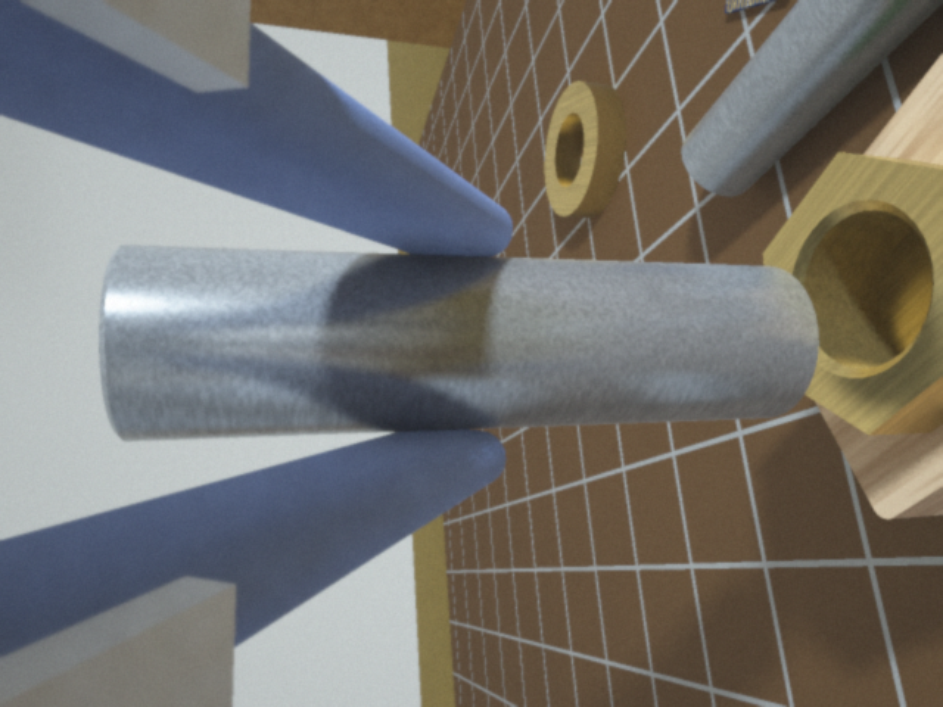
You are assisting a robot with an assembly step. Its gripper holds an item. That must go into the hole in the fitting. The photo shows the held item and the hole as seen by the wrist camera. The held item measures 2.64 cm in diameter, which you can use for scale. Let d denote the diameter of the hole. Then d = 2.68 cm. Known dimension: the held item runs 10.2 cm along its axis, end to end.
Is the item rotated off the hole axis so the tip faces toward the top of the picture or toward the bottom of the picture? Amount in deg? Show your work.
Tip at [761, 342]
50 mm back along its center line: [487, 342]
If it were straight, that would be at [487, 339]
The difference has a component of 2.9 px toward the bottom of the picture
At about 6.45 px/mm, that's 2.9 / 6.45 = 0.4 mm
Its back end leans asin(0.4 / 50) = 0° that way
So: 0°
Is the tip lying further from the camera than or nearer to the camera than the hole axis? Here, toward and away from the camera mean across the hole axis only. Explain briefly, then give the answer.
Tip at [761, 342], hole at [853, 289]
Gap along the axis ≈ 12.8 mm
Pushed straight in, it lands at [822, 342]
Its miss has a component of 27.8 px further from the camera
Scale that way ≈ 4.46 px/mm
Offset = 27.8 / 4.46 = 6.2 mm
So: Further
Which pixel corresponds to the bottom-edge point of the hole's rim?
[848, 368]
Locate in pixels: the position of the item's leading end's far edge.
[715, 338]
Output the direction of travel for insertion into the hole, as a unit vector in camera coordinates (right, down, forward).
[0.96, 0.00, 0.27]
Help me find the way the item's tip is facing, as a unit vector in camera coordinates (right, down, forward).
[0.96, -0.01, 0.27]
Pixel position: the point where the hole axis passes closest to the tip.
[789, 287]
